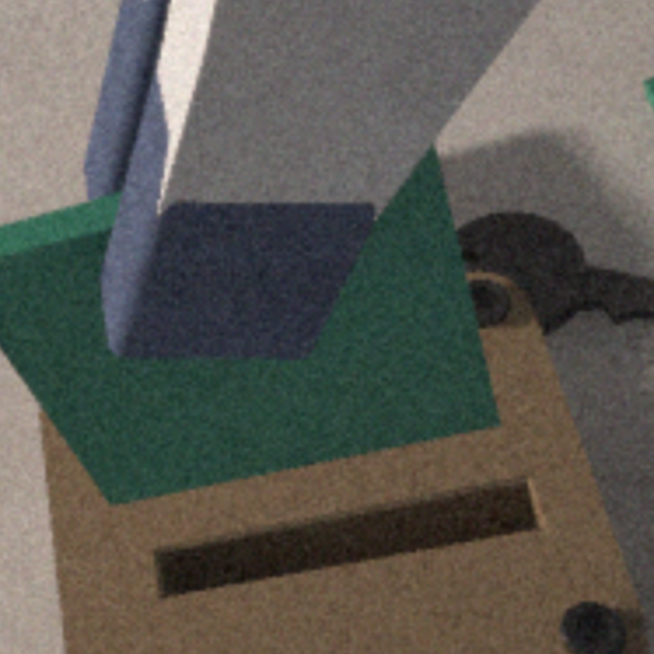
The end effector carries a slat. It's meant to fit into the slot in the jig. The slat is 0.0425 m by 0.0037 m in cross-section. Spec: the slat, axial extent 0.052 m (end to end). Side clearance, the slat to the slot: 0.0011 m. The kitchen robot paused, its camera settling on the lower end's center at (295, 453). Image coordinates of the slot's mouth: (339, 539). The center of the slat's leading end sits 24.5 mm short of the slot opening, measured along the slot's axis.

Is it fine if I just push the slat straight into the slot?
Yes. It's lined up and straight, so push it straight in.
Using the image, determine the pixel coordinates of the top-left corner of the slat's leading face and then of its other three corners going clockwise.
(107, 477), (491, 395), (501, 426), (111, 507)
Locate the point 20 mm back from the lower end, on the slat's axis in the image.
(255, 367)
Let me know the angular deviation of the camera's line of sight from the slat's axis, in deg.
28°
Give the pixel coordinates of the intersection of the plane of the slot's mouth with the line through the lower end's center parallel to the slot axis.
(335, 541)
